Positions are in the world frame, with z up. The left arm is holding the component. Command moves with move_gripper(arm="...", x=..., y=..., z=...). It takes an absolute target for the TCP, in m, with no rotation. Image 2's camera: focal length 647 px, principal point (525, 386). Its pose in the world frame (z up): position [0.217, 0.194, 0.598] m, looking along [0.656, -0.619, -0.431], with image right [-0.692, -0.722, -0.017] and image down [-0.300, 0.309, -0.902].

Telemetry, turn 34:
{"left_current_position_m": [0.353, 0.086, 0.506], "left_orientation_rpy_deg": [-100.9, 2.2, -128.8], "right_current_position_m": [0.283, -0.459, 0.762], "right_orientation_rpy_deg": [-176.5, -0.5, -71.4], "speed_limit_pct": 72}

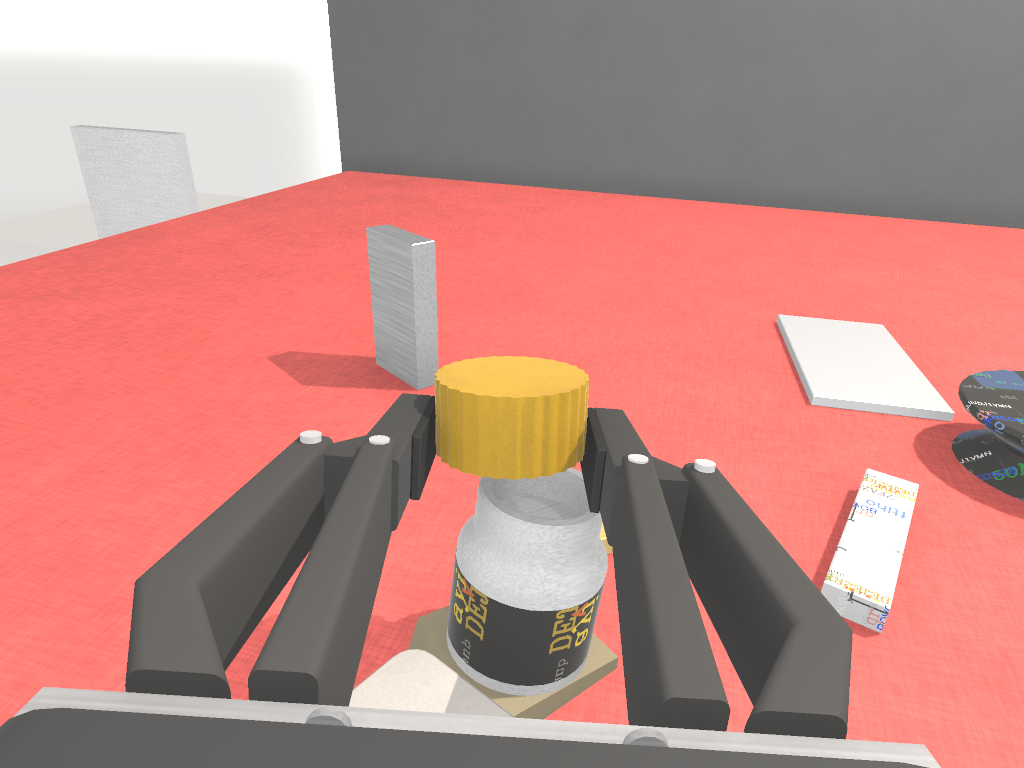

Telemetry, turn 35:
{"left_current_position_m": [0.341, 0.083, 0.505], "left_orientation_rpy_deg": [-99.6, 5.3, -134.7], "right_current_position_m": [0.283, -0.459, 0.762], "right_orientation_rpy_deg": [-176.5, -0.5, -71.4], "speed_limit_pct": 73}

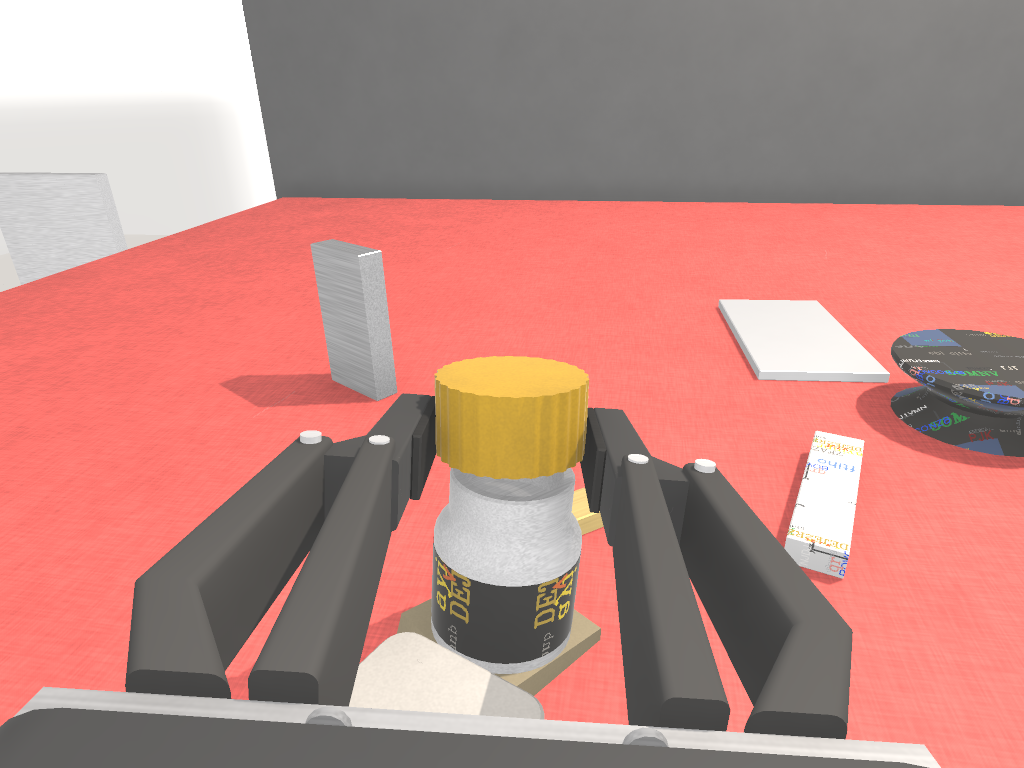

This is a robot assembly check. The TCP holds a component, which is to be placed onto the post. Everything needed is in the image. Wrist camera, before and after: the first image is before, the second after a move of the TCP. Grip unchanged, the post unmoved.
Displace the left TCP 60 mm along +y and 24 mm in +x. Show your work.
Now at [0.341, 0.083, 0.505]
Move by [0.024, 0.060, 0.000]
x: 0.341 + 0.024 = 0.365
y: 0.083 + 0.060 = 0.143
z: 0.505 + 0.000 = 0.505
Answer: move_gripper(arm="left", x=0.365, y=0.143, z=0.505)
